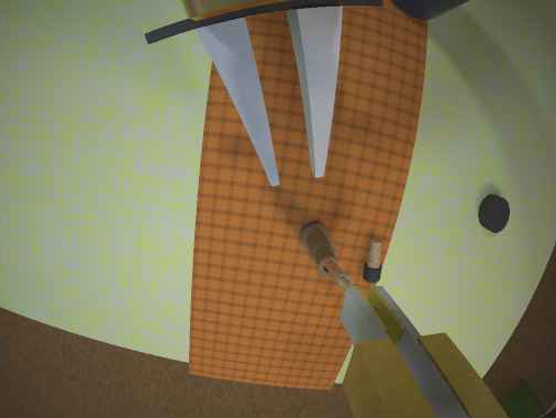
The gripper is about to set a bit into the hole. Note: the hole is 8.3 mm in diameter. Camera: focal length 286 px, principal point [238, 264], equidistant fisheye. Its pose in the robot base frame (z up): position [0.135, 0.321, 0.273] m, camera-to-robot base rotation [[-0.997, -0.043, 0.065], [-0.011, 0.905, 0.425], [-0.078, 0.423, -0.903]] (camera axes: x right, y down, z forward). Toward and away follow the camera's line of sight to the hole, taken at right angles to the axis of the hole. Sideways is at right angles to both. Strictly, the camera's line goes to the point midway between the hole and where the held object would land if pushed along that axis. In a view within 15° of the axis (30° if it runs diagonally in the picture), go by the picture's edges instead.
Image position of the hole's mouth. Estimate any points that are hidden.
[329, 267]

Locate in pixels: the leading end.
[328, 262]

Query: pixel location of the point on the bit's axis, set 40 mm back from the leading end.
[342, 279]

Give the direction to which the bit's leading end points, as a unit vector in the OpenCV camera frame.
[0.07, -0.26, 0.96]

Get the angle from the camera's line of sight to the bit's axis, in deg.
20 degrees

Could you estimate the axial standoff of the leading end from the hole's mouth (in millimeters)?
11.1 mm

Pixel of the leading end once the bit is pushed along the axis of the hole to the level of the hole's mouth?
[325, 256]

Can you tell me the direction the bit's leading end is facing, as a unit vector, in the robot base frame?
[0.01, 0.17, -0.99]

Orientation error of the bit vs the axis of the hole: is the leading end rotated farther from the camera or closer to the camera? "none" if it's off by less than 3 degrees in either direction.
Farther

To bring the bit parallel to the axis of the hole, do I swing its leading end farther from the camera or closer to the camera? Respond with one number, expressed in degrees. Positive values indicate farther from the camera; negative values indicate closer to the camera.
-8

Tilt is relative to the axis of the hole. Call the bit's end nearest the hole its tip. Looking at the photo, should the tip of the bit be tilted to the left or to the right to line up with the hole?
To the right.

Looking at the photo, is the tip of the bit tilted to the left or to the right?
To the left.

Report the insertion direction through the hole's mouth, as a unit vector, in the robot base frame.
[0.00, 0.00, -1.00]

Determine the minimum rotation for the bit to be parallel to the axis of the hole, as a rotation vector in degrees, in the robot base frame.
[-10, 0, 0]

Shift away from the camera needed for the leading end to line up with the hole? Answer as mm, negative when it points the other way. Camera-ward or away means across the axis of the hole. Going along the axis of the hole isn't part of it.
10.0

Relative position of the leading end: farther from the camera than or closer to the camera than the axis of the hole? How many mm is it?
Closer, 10.0 mm

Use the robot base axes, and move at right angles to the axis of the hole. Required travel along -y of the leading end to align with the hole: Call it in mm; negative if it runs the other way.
-9.0

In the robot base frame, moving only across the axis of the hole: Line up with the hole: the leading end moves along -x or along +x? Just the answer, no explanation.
-x
